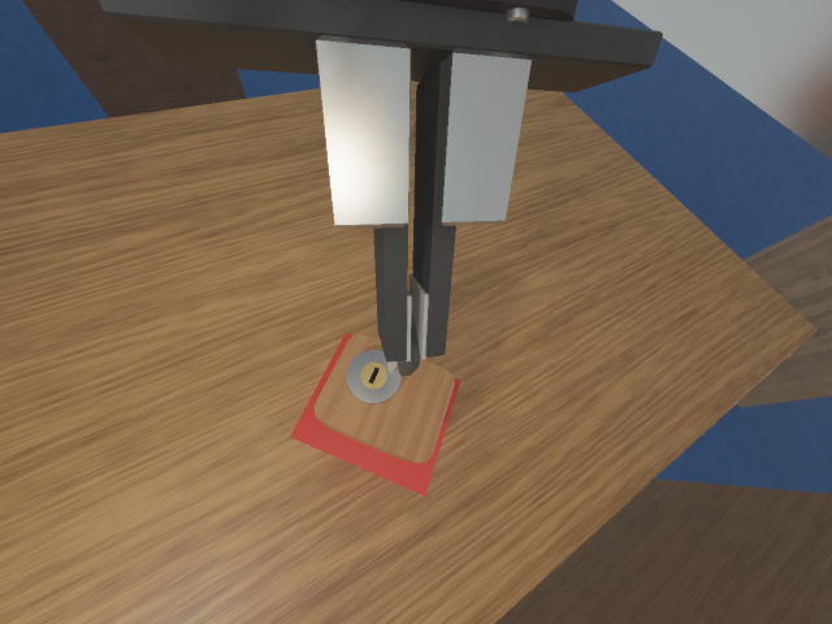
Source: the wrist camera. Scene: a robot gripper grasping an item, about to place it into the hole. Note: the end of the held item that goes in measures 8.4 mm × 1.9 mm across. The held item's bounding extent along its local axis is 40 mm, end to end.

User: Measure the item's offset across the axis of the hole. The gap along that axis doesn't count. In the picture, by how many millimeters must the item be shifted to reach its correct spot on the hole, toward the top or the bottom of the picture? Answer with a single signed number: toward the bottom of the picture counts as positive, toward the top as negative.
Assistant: -2.8 mm
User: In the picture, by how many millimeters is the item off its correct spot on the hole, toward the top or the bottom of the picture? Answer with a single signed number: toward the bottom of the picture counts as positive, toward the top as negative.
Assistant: +2.8 mm
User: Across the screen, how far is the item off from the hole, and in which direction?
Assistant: 6.1 mm to the right
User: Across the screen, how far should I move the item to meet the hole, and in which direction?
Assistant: 6.1 mm to the left
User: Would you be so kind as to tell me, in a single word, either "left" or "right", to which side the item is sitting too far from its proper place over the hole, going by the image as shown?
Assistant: right
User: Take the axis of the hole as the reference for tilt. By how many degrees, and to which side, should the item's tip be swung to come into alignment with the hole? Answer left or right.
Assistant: 5 degrees, right
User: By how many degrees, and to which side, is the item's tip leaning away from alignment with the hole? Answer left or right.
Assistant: 5 degrees, left
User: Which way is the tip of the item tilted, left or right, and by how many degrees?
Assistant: Left, 5 degrees
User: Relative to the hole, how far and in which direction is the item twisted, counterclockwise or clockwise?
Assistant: It's twisted 31° counterclockwise.
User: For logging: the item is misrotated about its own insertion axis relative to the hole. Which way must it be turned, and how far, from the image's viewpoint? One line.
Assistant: clockwise 31 degrees
